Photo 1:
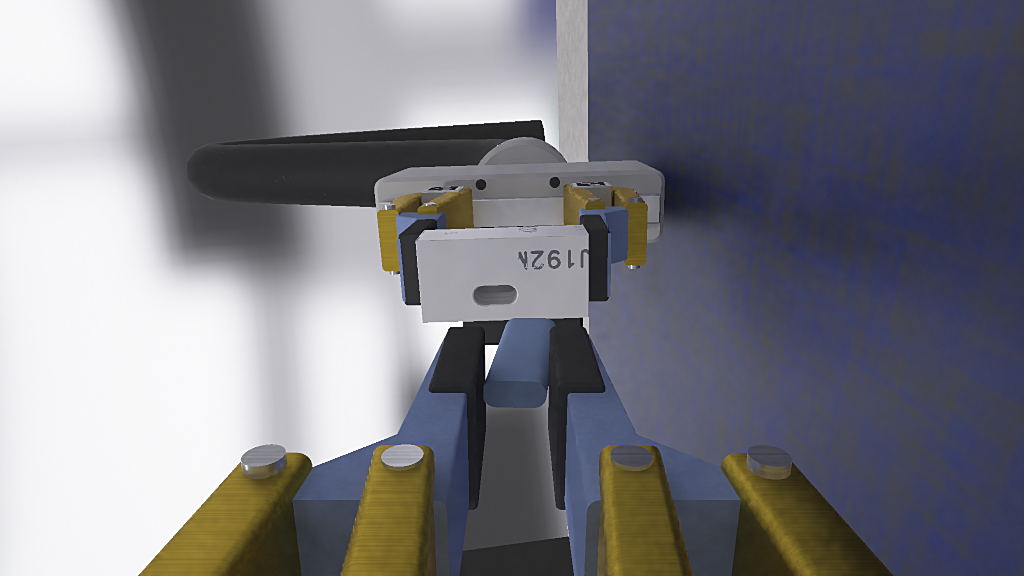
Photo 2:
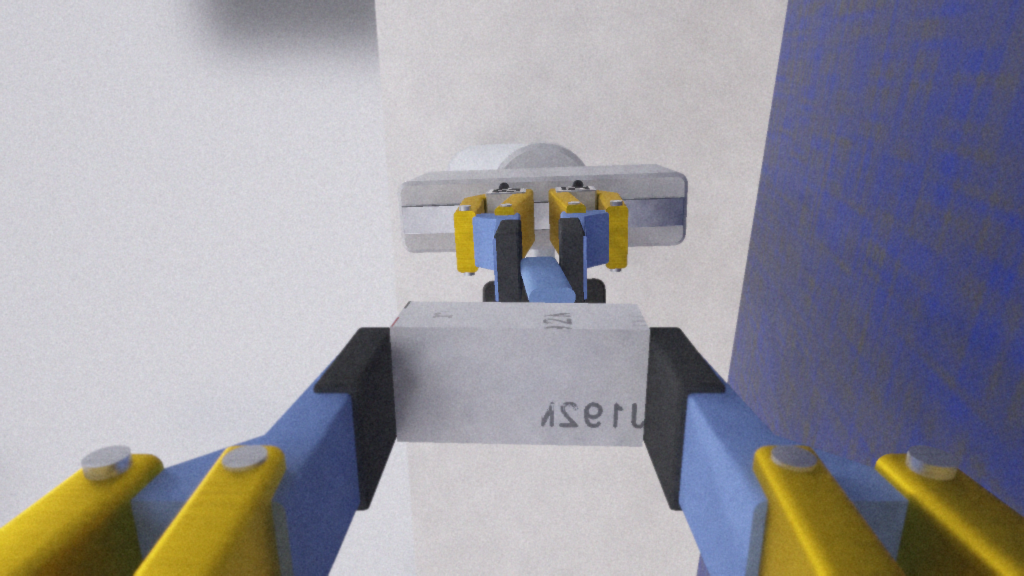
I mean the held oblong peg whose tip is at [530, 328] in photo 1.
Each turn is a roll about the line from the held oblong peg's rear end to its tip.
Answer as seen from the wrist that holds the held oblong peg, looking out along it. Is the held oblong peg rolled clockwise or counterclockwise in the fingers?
Counterclockwise
